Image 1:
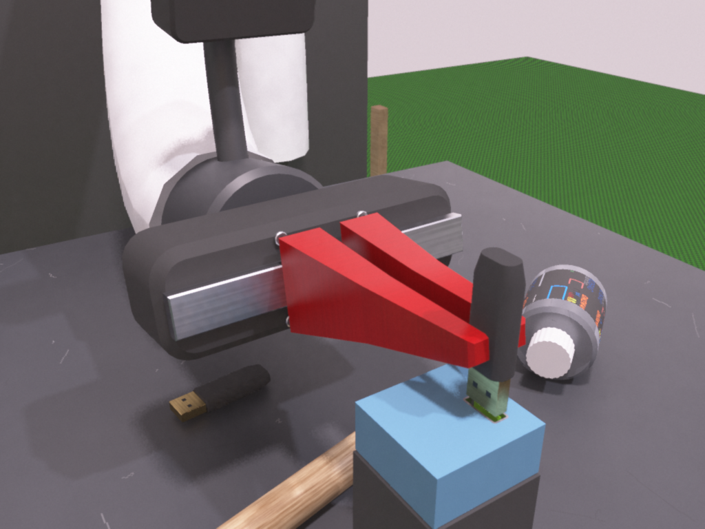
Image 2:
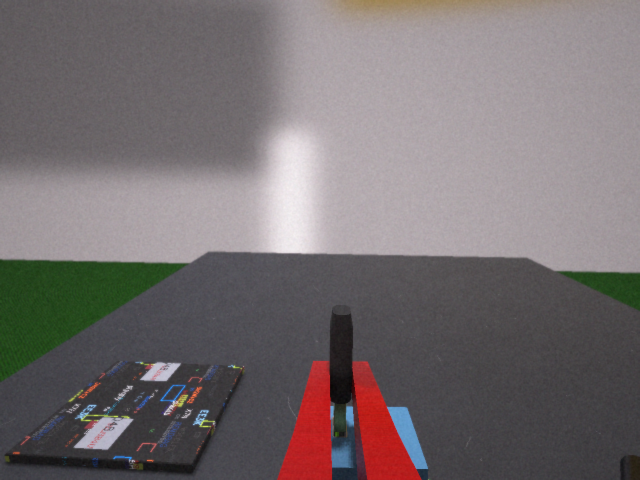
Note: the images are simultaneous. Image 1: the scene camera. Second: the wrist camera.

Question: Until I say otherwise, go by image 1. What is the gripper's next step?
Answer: It's lined up and straight, so slide it straight in.
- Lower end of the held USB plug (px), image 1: [486, 403]
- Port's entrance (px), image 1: [485, 407]
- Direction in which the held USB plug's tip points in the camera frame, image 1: [0.00, 0.89, 0.45]
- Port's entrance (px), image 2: [339, 426]
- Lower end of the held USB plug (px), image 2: [339, 422]
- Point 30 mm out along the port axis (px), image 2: [340, 354]
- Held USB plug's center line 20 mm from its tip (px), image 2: [340, 374]
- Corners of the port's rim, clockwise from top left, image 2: [332, 417], [344, 417], [346, 436], [333, 436]
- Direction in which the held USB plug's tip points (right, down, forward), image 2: [-0.01, 0.99, 0.16]
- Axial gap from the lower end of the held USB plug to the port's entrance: 2 mm
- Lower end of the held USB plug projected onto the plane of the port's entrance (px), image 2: [339, 426]
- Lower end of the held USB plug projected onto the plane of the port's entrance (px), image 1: [485, 407]
